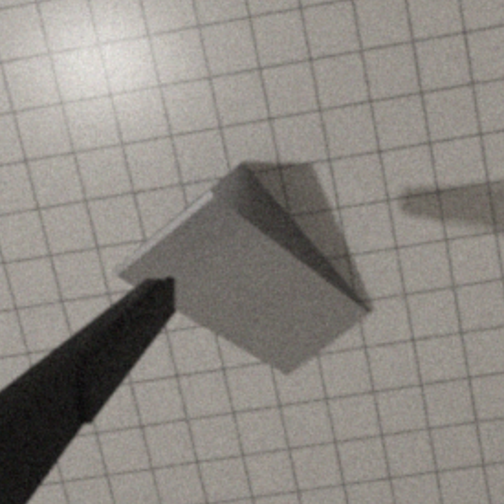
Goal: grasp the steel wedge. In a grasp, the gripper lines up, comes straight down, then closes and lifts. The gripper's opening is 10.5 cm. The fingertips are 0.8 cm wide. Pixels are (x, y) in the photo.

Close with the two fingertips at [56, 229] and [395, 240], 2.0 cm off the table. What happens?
It slips out as the fingers close.
